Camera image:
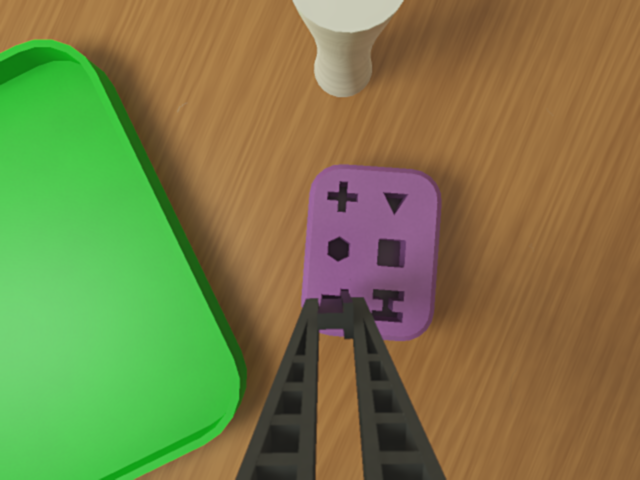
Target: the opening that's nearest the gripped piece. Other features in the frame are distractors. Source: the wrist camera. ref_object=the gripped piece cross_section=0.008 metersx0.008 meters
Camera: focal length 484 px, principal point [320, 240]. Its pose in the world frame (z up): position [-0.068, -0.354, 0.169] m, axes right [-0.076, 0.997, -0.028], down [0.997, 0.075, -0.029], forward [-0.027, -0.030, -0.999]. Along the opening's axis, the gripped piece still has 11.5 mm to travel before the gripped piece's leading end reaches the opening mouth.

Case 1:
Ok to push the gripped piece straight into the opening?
No. Turn the gripped piece 6° clockwise, as seen from its tail end. Then guide it straight in.
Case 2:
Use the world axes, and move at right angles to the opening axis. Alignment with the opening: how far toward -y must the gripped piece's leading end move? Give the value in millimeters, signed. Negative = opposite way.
0.0
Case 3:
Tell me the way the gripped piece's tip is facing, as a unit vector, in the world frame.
[0.00, 0.00, -1.00]
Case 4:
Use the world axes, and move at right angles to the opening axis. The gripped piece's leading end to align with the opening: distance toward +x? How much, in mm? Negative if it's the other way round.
0.1
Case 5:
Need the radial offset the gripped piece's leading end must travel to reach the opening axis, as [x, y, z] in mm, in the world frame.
[0.1, 0.0, 0.0]
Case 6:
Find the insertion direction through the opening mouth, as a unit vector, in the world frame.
[0.00, 0.00, -1.00]
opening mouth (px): [334, 301]
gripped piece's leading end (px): [335, 305]
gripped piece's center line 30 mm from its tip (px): [335, 318]
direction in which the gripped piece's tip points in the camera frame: [0.03, 0.03, 1.00]
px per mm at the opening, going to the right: 3.2
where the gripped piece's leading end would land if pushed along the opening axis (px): [334, 301]
